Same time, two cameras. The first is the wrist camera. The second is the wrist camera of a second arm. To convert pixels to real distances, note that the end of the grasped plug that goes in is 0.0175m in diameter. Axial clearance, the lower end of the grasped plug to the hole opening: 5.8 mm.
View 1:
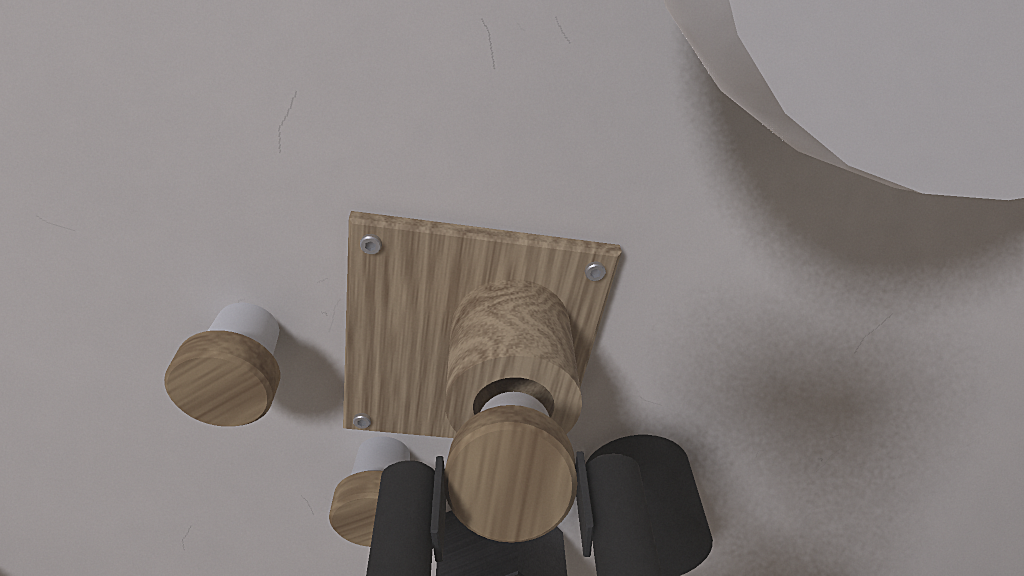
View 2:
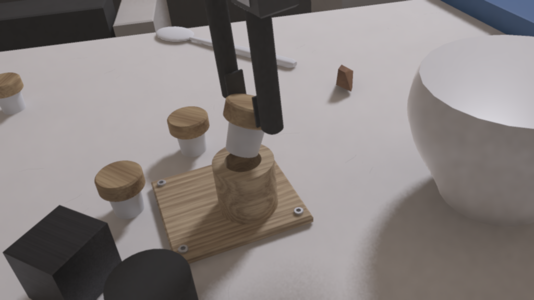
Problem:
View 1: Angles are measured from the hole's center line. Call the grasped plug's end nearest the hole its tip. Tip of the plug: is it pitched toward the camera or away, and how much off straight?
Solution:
Away, 22°
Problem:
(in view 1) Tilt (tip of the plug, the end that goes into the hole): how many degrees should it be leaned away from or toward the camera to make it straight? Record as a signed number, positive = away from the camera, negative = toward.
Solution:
-22°
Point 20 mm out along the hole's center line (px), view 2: x=238, y=126
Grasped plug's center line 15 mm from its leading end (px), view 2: x=248, y=121
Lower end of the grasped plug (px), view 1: x=514, y=425
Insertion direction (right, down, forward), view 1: [-0.03, -0.58, 0.81]
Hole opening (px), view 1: x=513, y=407
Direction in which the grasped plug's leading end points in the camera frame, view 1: [0.03, -0.25, 0.97]
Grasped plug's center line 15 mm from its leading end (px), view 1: x=511, y=460
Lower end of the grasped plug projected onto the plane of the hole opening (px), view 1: x=513, y=406
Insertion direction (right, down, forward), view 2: [0.08, 0.80, 0.59]
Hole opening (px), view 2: x=242, y=160
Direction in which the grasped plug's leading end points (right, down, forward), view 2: [-0.21, 0.90, 0.37]
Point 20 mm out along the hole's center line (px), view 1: x=516, y=480
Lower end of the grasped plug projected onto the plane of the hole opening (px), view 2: x=243, y=159
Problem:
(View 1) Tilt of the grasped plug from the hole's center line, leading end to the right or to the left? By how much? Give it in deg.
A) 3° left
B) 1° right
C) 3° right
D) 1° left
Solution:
C
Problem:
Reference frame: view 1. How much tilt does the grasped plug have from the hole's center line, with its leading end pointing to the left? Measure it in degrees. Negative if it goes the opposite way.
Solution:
-3
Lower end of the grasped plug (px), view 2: x=241, y=150
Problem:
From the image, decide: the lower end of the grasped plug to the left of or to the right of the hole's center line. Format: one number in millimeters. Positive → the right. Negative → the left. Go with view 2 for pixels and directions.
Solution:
0.2
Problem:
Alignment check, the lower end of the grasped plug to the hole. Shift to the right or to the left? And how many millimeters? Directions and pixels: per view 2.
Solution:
0.2 mm left
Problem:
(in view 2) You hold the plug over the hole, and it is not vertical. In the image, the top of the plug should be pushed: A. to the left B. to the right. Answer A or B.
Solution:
A
